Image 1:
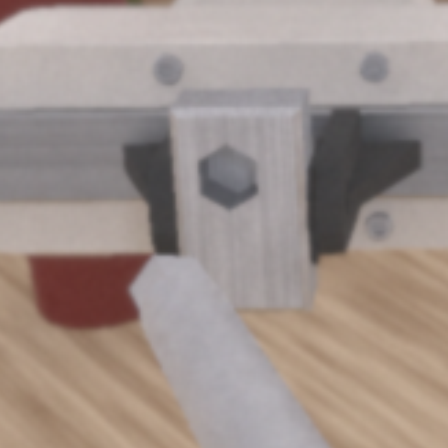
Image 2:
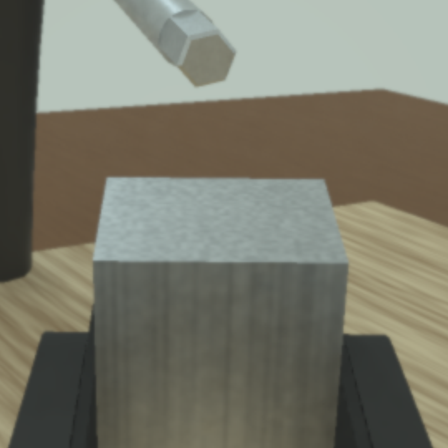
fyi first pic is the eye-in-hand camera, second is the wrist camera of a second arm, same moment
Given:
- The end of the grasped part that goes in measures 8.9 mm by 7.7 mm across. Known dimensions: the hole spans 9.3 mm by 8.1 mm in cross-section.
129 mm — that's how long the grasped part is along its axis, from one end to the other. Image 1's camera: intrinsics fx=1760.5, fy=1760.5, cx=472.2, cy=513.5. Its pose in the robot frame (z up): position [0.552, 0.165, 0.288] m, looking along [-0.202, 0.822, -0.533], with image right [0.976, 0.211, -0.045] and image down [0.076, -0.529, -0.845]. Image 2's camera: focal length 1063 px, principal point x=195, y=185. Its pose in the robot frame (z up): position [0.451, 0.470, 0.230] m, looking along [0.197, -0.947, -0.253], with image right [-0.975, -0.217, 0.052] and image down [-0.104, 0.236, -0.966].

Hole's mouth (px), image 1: x=228, y=177
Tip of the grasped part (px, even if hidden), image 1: x=171, y=290
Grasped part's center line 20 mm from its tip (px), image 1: x=200, y=341
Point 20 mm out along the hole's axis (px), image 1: x=210, y=211
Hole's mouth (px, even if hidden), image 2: x=229, y=272
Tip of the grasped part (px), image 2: x=207, y=59
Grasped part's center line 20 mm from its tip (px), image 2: x=169, y=20
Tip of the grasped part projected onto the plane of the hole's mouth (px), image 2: x=220, y=261
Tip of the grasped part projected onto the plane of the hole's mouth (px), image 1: x=233, y=169
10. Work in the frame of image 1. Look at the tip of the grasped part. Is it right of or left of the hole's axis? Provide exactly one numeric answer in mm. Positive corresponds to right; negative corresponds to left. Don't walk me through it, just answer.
1
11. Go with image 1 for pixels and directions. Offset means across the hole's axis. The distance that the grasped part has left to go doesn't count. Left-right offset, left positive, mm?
-1 mm
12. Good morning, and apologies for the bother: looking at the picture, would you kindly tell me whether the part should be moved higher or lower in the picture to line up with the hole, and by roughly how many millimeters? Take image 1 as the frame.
Lower, by 1 mm
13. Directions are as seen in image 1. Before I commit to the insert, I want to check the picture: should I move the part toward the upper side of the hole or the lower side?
Move it toward the lower side in the picture.
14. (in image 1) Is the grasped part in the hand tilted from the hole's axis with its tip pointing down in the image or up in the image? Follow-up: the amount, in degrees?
Down, 1°
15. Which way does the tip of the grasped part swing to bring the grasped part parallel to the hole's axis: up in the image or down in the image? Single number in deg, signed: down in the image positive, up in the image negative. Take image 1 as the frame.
-1
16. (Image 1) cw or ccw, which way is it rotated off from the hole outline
ccw
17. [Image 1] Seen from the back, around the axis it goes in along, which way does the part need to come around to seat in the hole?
Clockwise
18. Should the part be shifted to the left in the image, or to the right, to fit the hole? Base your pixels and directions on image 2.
It should be shifted to the right.
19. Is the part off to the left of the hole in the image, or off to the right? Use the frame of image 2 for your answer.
It's off to the left.
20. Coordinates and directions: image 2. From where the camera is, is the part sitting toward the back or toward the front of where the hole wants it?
front
